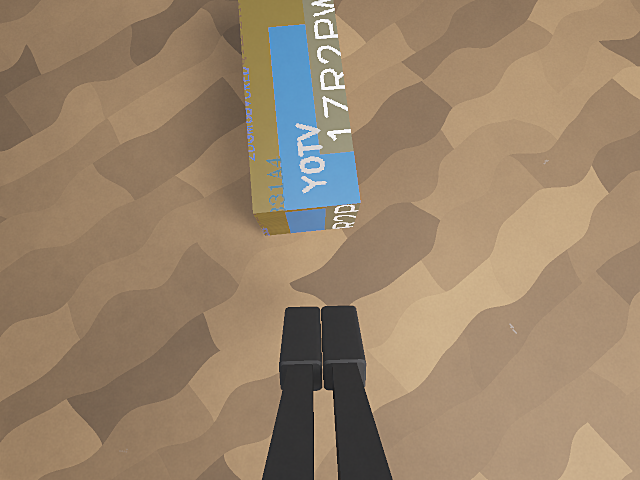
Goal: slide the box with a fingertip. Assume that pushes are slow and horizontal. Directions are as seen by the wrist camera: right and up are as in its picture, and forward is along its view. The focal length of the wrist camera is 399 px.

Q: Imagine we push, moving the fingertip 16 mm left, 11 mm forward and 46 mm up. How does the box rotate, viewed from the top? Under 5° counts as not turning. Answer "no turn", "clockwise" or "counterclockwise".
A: clockwise
